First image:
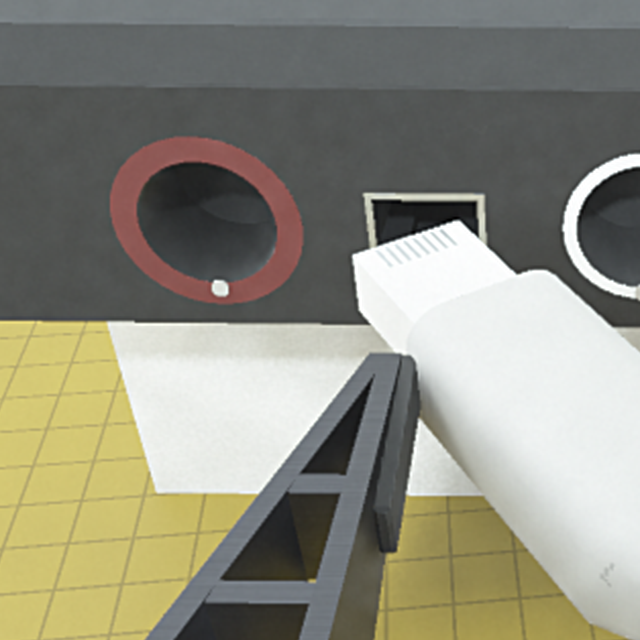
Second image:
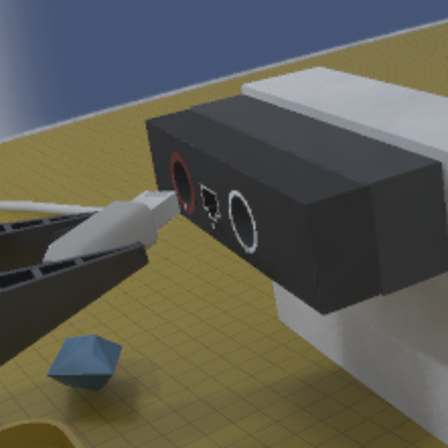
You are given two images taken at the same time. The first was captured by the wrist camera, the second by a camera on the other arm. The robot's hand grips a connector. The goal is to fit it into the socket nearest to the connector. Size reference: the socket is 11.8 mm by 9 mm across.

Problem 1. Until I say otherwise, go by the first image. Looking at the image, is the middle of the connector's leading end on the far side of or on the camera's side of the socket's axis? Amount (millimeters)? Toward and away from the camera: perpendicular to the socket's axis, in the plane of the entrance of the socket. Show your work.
The first image: leading end at (408, 264), socket at (426, 226)
The second image: leading end at (163, 201), socket at (210, 200)
Let g be the gap along the axis, d the offset away from the first image's camera, and s the offset to the right in the first image
s ≈ -1.0 mm
In the first image it looks 4.1 mm out along the axis: 0.51 g + 0.86 d + 0.01 s = 4.1
In the second image it looks 13.7 mm out along the axis: 0.95 g + 0.18 d - 0.25 s = 13.7
Solving: g = 14.9 mm, d = -4.1 mm
Answer: 4.1 mm to the camera's side
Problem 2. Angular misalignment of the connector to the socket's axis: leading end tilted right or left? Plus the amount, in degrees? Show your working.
Leading end at (408, 264)
30 mm back along its center line: (573, 437)
If it were straight, that would be at (360, 460)
The difference has a component of 204.1 px right
At about 12.16 px/mm, that's 204.1 / 12.16 = 16.8 mm
Its rear end leans asin(16.8 / 30) = 34° that way, so its leading end points left
Answer: 34° left
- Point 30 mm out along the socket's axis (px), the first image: (389, 388)
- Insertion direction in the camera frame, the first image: [0.01, -0.61, 0.79]
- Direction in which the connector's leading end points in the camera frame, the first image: [-0.55, -0.56, 0.62]
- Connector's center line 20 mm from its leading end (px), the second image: (124, 229)
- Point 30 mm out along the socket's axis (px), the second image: (119, 227)
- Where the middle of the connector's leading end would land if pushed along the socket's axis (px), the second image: (208, 188)
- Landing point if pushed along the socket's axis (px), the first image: (425, 193)
